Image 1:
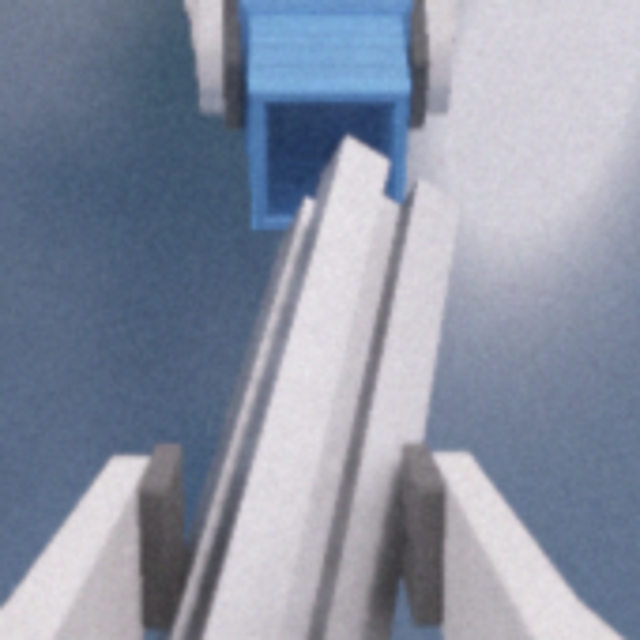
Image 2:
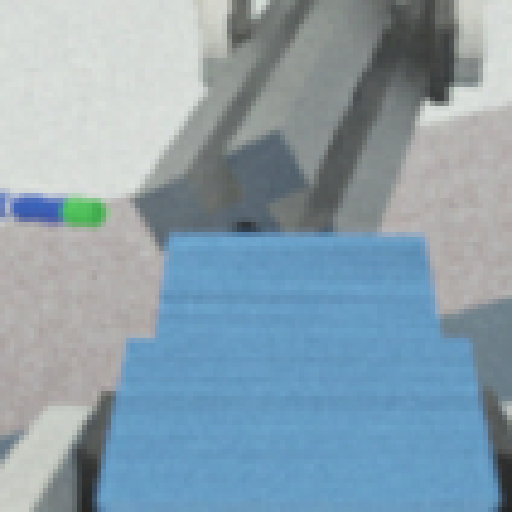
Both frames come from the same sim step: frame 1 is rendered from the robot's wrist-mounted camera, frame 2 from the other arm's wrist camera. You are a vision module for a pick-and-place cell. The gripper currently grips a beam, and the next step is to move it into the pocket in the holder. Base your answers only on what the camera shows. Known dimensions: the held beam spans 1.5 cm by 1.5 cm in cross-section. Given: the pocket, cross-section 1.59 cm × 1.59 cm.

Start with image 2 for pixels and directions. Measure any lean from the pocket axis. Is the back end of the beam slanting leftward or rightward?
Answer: It slants rightward.

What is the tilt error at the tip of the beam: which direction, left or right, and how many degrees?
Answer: Left, 10°

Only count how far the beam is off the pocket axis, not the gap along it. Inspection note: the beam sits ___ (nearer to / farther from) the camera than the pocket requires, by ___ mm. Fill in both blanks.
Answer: Nearer to, 2.4 mm

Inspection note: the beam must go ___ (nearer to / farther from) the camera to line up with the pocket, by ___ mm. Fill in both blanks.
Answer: Farther from, 2.4 mm

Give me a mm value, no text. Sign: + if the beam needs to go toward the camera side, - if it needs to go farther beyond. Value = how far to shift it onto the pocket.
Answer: -2.4

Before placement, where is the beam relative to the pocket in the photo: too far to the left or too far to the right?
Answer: It's too far to the left.

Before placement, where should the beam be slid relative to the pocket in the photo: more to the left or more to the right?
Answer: It should be slid more to the right.

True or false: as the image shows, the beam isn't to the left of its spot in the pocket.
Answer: False
